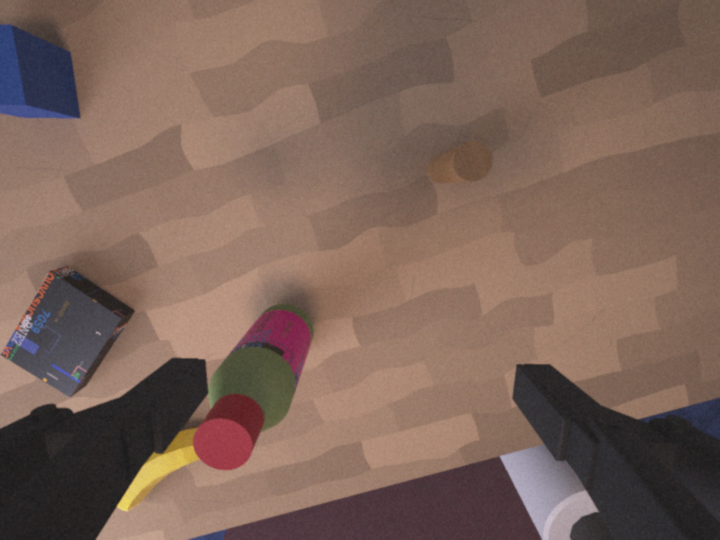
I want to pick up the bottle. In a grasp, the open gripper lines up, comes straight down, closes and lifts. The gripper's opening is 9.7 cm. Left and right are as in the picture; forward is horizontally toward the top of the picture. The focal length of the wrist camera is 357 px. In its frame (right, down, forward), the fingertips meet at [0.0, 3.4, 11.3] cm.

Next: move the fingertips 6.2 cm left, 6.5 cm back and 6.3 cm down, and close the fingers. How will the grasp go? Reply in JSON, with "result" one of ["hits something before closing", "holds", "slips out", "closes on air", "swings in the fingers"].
{"result": "holds"}
